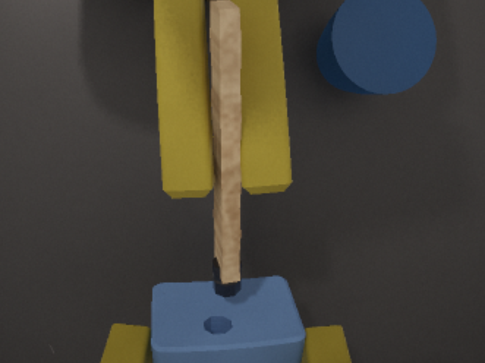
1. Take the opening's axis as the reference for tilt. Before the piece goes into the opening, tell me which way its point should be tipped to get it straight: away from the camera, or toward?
Toward
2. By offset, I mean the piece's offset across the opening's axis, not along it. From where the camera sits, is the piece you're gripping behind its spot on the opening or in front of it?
Behind
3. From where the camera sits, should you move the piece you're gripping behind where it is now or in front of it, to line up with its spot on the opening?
In front
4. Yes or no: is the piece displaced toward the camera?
No
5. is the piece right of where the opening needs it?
yes
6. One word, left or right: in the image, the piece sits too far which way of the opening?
right
